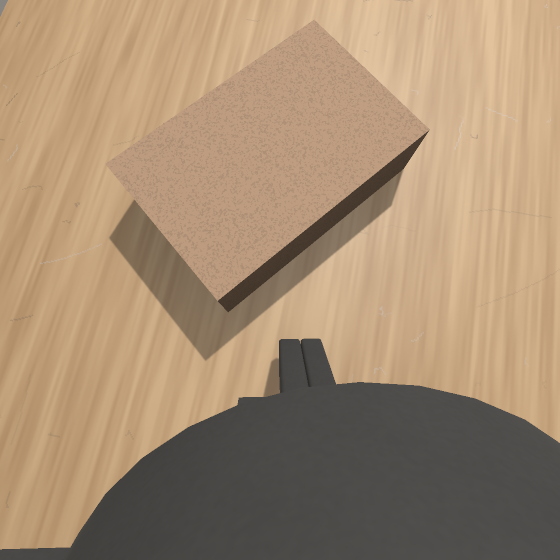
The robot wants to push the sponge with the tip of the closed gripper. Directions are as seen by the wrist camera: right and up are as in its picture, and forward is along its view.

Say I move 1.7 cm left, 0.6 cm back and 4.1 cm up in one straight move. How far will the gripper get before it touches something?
About 2.6 cm

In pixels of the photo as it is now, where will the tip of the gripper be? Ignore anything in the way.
[256, 252]

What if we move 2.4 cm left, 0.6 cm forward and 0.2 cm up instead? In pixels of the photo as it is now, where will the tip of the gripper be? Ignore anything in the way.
[242, 349]
